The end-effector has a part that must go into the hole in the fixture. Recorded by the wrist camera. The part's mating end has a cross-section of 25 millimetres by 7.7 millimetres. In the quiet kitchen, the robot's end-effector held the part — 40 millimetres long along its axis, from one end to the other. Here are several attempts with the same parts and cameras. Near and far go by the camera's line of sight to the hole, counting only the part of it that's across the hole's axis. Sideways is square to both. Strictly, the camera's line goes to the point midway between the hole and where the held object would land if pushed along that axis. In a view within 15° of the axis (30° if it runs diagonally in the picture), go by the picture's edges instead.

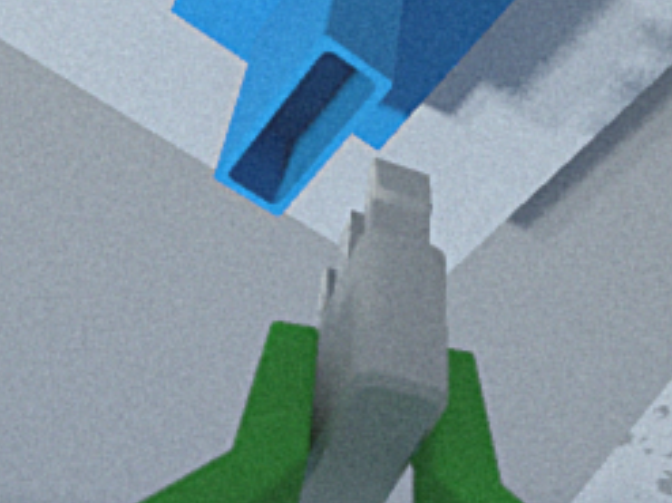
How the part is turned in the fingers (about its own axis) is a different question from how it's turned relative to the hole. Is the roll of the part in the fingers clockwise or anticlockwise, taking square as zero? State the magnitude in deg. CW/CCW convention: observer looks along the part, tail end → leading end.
Clockwise, 9°

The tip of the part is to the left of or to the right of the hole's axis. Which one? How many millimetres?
Right, 11.8 mm

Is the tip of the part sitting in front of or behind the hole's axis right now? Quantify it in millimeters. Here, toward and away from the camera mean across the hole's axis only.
Behind, 6.0 mm

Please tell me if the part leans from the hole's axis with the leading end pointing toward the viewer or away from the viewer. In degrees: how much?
Toward, 1°

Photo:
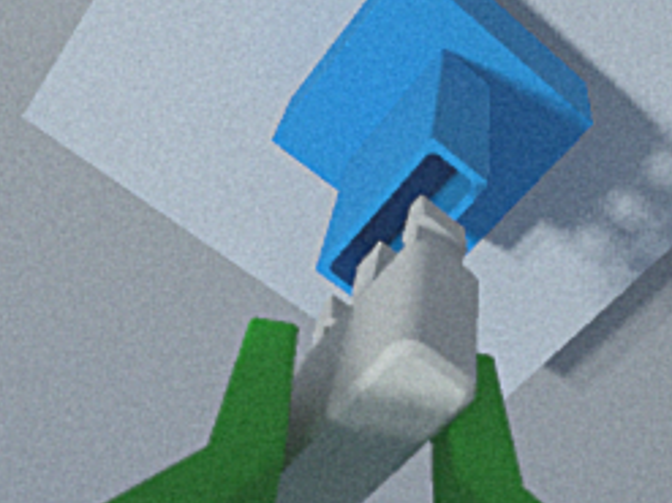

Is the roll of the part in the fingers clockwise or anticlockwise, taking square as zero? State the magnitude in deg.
Clockwise, 27°

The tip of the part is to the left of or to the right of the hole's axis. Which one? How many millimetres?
Right, 0.1 mm

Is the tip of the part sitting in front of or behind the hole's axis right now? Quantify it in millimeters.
In front, 0.2 mm

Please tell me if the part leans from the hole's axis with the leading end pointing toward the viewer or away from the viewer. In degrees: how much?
0°

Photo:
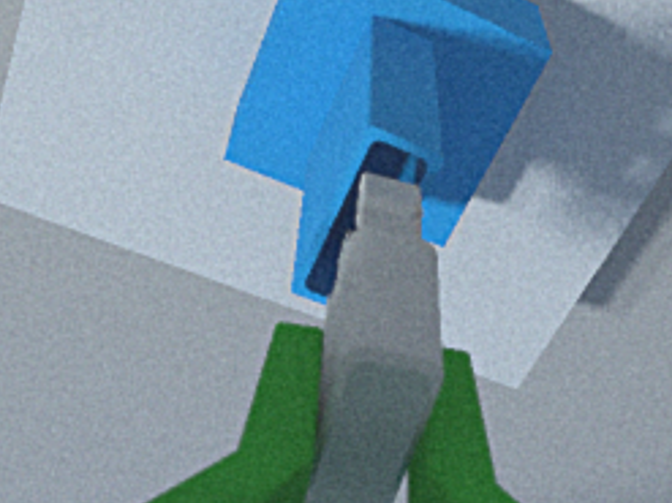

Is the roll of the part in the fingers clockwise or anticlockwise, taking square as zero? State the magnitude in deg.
Clockwise, 4°

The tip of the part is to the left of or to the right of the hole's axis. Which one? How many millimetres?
Right, 1.0 mm

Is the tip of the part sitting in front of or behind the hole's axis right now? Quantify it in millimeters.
Behind, 2.0 mm

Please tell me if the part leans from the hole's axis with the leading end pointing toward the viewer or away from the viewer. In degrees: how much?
Toward, 3°

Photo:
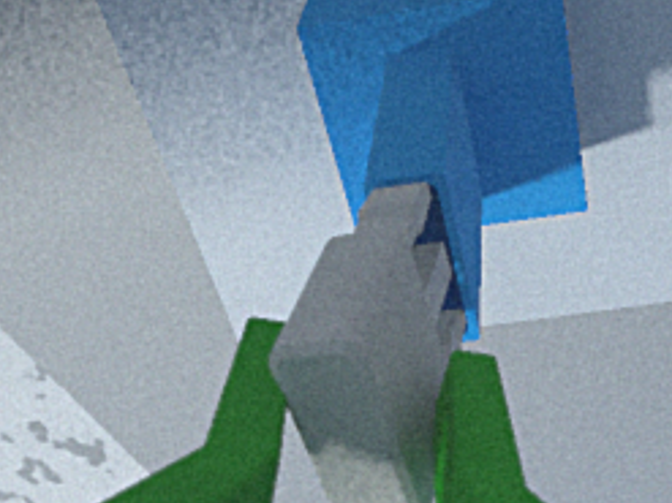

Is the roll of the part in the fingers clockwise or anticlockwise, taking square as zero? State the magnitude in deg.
Anticlockwise, 27°

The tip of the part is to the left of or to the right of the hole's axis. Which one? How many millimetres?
Left, 0.6 mm

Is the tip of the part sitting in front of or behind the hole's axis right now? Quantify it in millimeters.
In front, 2.0 mm

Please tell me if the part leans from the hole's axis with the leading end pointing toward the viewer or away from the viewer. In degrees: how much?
Away, 1°

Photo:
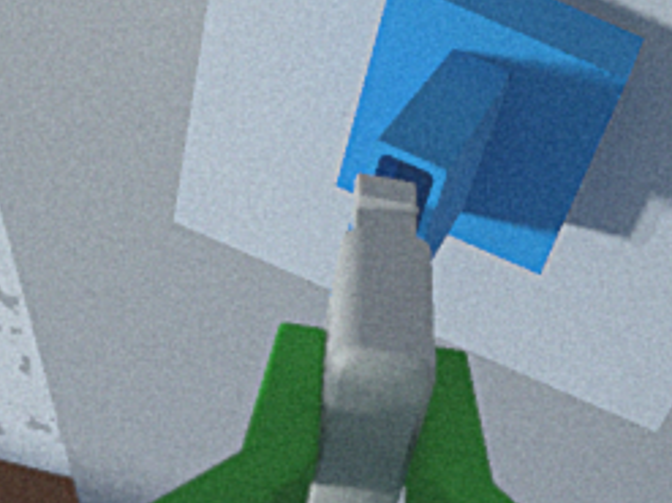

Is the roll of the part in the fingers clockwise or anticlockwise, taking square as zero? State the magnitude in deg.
0°

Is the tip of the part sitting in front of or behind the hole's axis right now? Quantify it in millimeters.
In front, 3.5 mm

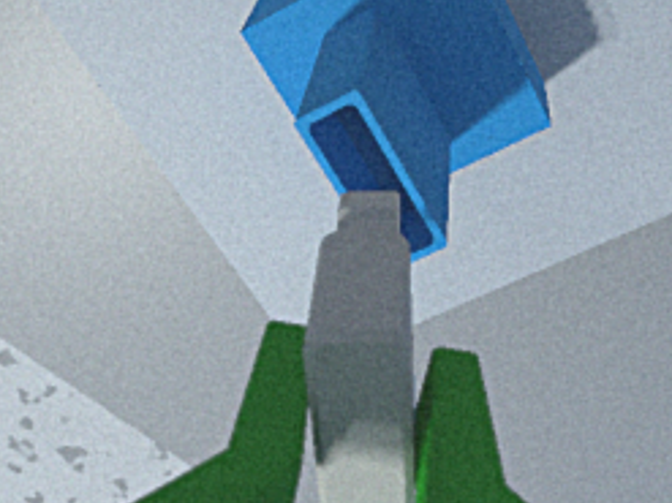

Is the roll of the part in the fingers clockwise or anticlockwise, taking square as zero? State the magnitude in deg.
Anticlockwise, 13°

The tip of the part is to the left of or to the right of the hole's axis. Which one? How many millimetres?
Right, 1.8 mm

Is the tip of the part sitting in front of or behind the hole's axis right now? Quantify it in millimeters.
Behind, 2.7 mm

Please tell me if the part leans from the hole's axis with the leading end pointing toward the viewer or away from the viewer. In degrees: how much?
Away, 1°

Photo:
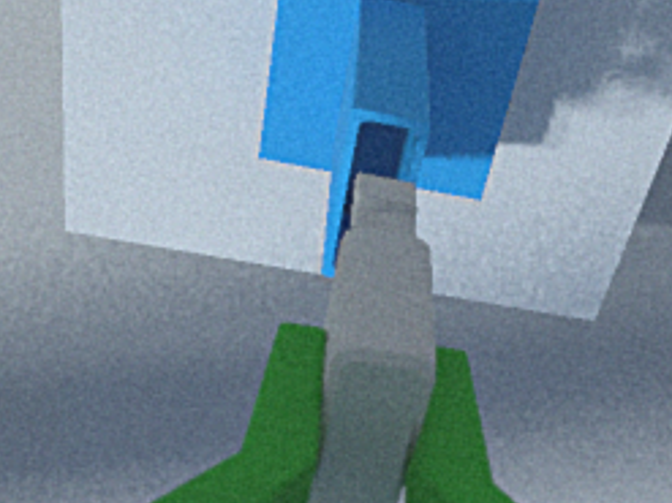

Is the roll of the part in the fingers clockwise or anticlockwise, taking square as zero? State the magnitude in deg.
0°

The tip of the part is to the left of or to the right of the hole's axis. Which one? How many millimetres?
0.0 mm

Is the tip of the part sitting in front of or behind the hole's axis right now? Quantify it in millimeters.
0.0 mm

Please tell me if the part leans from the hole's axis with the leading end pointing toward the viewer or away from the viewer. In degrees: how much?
0°

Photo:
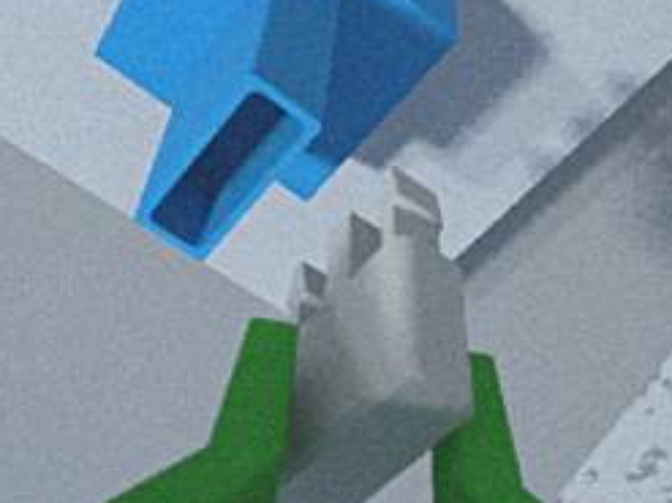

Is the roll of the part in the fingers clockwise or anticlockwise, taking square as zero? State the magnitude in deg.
Clockwise, 27°

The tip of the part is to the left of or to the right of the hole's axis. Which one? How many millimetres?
Right, 19.0 mm

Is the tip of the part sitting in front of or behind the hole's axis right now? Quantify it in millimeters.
Behind, 3.5 mm

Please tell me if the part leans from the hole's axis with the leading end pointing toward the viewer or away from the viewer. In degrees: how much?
Toward, 3°
